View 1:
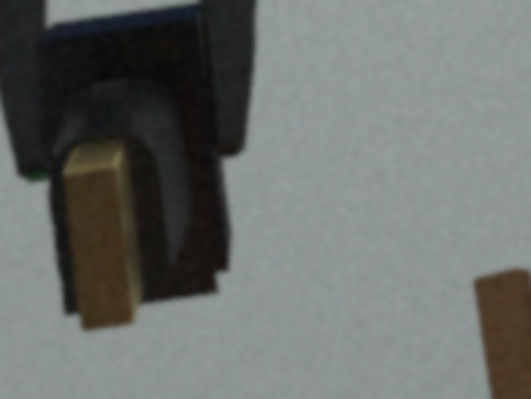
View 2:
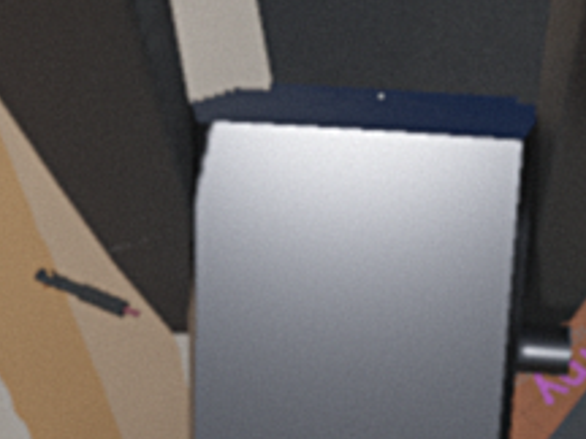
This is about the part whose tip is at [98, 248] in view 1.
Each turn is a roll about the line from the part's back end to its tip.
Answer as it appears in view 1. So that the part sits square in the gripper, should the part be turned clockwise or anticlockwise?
Clockwise
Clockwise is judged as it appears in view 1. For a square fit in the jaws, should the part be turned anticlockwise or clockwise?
Clockwise
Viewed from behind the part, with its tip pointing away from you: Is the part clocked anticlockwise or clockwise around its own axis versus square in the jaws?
Clockwise
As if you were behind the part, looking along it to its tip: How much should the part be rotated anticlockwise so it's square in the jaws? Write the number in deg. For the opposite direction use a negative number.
4
